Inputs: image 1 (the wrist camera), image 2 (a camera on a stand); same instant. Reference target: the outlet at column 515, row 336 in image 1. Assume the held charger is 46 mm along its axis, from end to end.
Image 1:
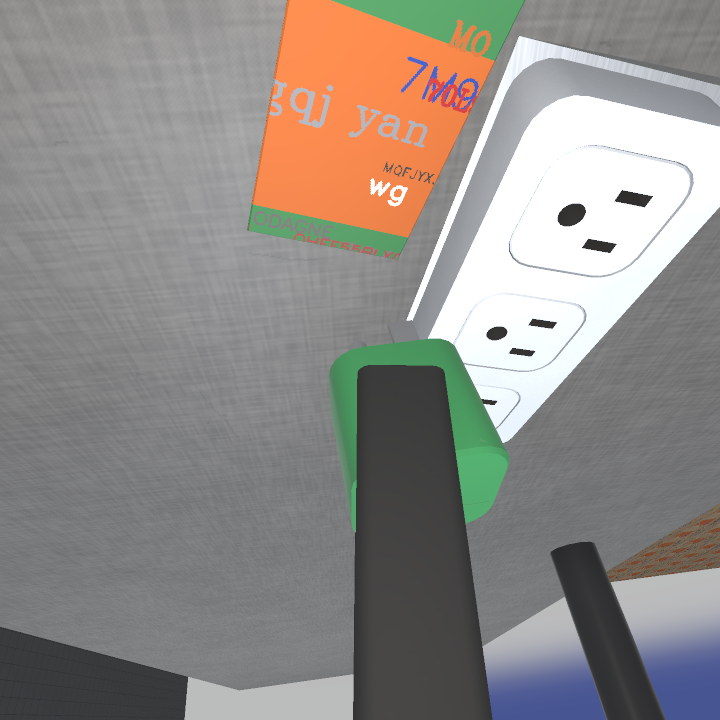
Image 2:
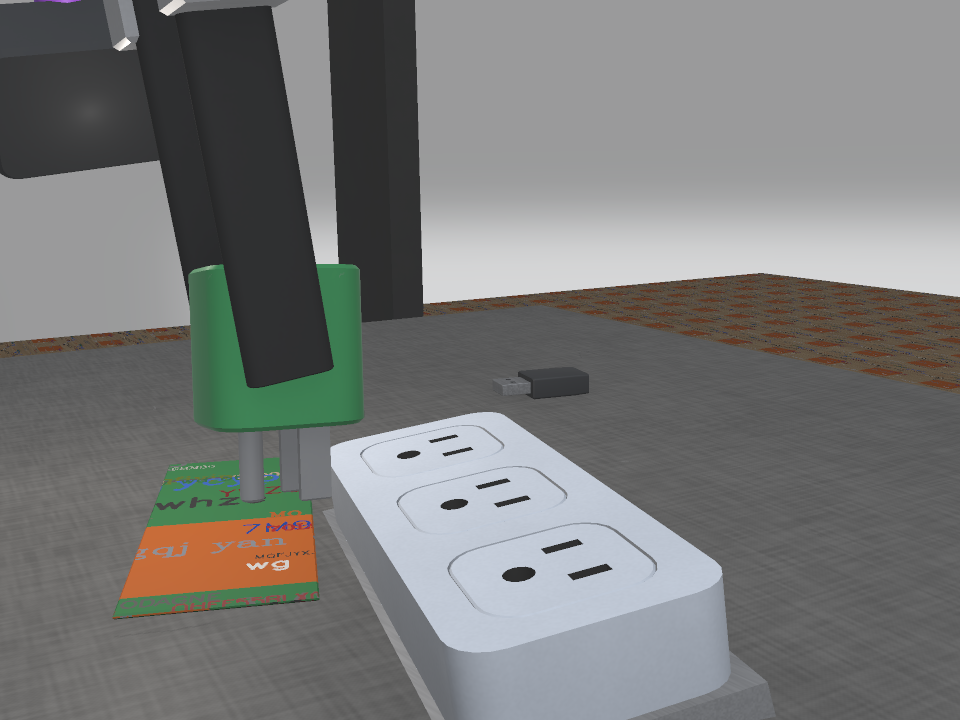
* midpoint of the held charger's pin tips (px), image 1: (378, 343)
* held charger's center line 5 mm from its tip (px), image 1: (383, 356)
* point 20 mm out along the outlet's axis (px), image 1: (531, 392)
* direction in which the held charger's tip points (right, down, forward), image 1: [-0.18, -0.69, 0.70]
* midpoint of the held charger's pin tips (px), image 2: (281, 497)
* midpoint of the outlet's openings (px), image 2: (480, 497)
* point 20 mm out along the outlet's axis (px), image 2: (467, 409)
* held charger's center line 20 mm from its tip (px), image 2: (277, 399)
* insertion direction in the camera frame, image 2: [0.13, 0.96, 0.23]
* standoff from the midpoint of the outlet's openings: 10.3 mm
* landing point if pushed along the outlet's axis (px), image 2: (290, 544)
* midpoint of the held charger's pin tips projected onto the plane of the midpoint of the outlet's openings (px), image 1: (378, 315)
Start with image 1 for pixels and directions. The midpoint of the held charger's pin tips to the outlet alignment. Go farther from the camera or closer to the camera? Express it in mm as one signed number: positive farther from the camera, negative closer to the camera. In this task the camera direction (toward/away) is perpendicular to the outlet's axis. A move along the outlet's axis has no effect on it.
+18.0
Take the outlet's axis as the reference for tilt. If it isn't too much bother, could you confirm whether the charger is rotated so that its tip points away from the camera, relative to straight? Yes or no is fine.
Yes
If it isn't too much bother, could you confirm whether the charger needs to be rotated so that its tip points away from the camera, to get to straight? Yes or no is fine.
No
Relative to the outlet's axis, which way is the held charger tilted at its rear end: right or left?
right
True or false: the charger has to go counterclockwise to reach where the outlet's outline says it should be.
False.
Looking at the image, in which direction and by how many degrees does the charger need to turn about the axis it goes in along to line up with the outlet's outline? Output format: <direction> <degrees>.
clockwise 10
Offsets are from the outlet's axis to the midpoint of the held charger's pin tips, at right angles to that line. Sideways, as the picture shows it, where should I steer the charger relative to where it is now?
Further right
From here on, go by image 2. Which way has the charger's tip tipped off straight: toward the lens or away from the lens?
Toward the lens, by 10°.
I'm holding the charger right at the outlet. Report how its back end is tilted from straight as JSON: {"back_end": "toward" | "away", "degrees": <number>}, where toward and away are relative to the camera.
{"back_end": "away", "degrees": 10}
